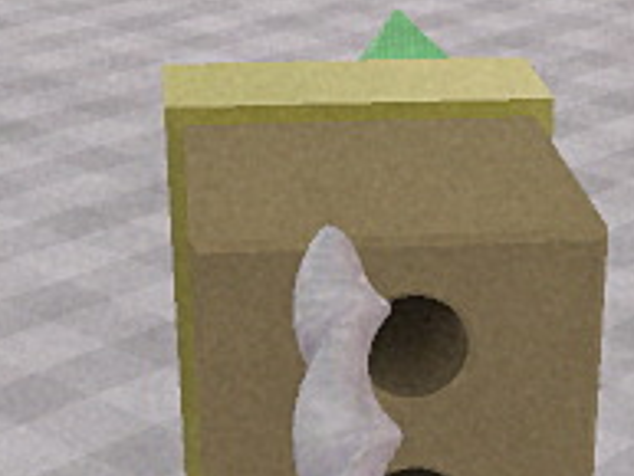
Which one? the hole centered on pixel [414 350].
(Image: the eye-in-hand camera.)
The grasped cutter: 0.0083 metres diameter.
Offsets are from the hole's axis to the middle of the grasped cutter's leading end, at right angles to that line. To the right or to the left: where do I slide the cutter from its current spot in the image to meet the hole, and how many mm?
To the right, 4 mm
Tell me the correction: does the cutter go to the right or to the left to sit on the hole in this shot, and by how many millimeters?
To the right, 4 millimeters
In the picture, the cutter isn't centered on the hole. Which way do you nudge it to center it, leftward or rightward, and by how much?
Rightward, 4 mm
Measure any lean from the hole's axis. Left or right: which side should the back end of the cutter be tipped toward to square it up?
Right
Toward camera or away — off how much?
12 mm toward the camera.
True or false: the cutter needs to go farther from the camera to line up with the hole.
True
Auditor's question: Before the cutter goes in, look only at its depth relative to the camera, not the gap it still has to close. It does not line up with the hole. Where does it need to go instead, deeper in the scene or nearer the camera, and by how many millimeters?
Deeper in the scene, 12 mm
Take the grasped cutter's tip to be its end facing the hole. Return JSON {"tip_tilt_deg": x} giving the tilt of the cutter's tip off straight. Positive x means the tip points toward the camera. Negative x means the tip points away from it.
{"tip_tilt_deg": 4}
